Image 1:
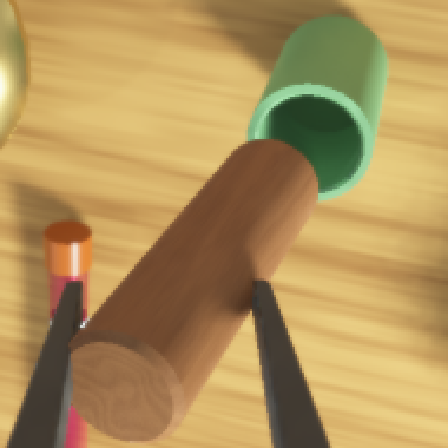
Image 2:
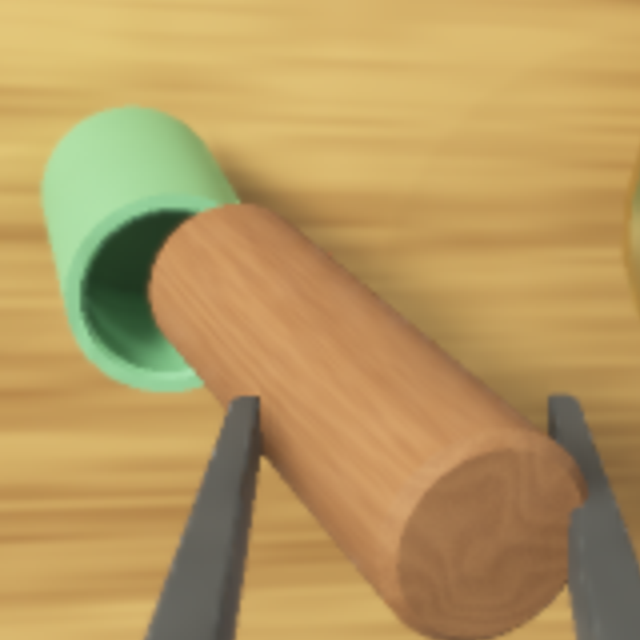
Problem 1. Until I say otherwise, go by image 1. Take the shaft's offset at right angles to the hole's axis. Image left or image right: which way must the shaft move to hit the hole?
Image right

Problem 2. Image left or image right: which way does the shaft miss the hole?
Image left

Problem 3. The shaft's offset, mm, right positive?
-4 mm

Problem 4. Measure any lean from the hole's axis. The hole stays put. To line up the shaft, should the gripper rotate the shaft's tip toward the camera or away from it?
Rotate the tip 2° away from the camera.

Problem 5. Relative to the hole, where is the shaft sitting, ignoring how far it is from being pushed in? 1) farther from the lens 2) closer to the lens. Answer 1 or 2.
1

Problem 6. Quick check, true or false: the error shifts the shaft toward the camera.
False

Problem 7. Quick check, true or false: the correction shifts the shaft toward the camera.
True

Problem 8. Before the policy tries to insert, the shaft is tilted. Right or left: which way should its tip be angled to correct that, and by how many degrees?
Left, 8 degrees
